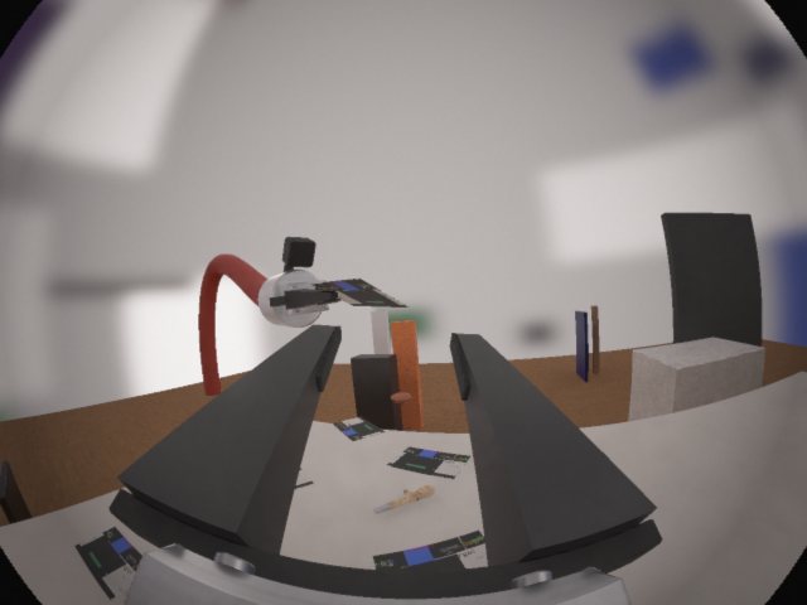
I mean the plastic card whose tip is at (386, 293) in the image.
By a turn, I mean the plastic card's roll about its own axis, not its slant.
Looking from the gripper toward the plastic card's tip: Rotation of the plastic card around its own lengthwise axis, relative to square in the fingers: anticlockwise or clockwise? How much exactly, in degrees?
30.0° anticlockwise

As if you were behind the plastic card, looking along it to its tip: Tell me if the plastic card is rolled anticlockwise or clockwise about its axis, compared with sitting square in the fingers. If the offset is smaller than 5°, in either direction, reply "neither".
Anticlockwise

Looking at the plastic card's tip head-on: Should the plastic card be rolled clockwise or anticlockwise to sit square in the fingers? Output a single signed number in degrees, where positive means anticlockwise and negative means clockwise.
+30.0

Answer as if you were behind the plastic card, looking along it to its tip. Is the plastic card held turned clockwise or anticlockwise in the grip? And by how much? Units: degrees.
30.0° anticlockwise
